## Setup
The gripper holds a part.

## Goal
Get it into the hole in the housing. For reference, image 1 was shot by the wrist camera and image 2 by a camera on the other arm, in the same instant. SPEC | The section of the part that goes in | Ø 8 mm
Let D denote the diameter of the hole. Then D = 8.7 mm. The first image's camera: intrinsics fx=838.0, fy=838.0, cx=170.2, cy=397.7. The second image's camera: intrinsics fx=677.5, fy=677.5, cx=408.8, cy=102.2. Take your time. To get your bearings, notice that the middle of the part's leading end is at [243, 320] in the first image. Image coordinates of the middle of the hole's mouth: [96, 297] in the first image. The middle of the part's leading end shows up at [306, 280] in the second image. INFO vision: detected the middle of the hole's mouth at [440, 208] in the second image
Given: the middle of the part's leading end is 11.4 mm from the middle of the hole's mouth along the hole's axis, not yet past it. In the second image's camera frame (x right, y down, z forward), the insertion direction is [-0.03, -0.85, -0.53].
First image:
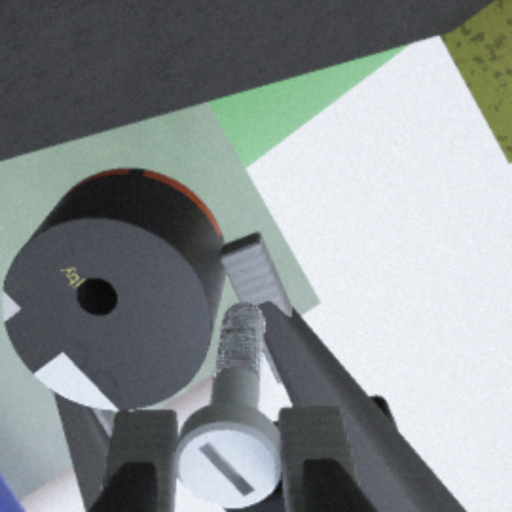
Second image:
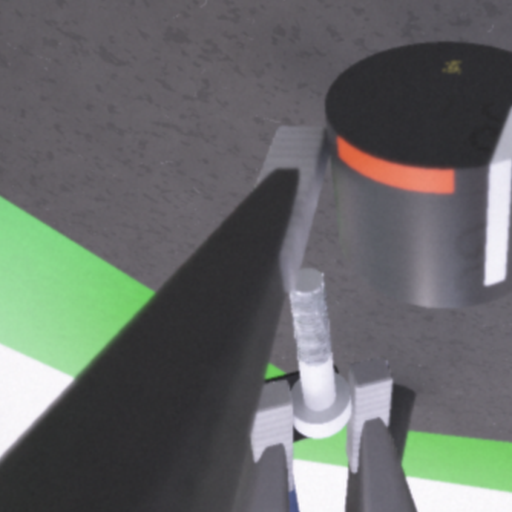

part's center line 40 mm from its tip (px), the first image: [229, 445]
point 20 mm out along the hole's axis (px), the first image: [72, 343]
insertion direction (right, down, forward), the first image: [0.15, -0.53, 0.83]
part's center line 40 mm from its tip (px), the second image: [319, 396]
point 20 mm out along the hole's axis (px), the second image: [441, 274]
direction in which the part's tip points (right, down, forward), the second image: [0.00, -0.86, -0.52]
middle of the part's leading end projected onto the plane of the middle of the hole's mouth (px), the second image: [300, 241]
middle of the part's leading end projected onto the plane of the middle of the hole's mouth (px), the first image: [248, 294]

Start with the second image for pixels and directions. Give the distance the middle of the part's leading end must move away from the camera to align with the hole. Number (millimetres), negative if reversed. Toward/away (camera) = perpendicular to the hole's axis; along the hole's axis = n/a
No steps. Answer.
6.1

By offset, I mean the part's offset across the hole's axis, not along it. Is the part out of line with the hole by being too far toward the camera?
Yes

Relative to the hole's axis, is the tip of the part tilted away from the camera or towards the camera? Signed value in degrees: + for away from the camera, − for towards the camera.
1

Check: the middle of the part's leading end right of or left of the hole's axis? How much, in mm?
left, 30.3 mm

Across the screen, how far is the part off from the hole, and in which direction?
30.3 mm to the left

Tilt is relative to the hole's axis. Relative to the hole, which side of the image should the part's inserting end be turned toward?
Left

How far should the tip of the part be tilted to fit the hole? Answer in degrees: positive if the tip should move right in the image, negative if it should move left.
-2°
